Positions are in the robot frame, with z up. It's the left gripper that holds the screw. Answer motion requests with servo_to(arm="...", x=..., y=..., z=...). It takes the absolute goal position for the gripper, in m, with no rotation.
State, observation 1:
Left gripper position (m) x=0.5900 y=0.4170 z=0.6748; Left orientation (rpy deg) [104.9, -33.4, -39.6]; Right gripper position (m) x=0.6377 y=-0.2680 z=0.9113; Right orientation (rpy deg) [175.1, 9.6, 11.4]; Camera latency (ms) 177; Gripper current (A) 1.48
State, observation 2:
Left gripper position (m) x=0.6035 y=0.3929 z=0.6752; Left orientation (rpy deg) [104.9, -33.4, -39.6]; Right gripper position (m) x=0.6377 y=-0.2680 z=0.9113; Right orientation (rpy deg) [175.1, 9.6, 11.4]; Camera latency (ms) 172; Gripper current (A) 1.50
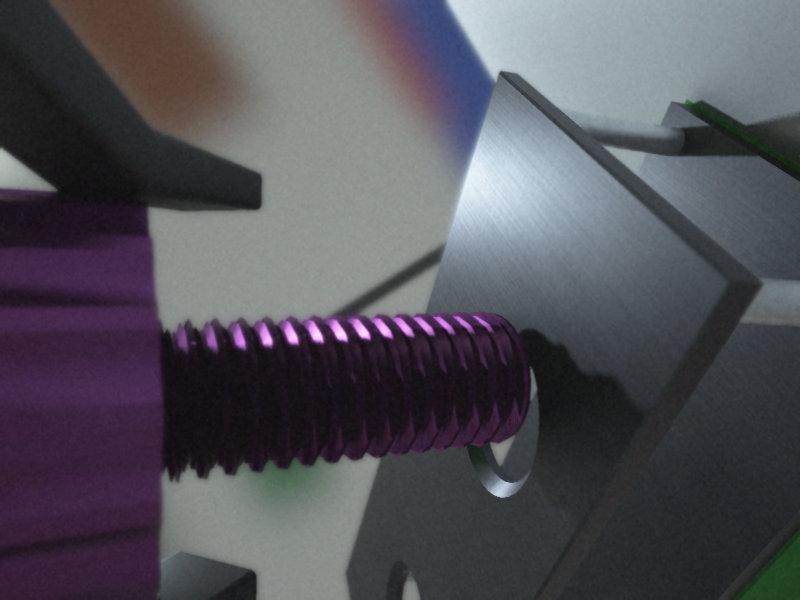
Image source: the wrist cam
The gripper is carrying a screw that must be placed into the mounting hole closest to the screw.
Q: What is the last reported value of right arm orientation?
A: [175.1, 9.6, 11.4]
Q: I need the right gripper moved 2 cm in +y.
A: servo_to(arm="right", x=0.6377, y=-0.2480, z=0.9113)
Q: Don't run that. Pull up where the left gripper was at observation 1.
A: x=0.5900 y=0.4170 z=0.6748
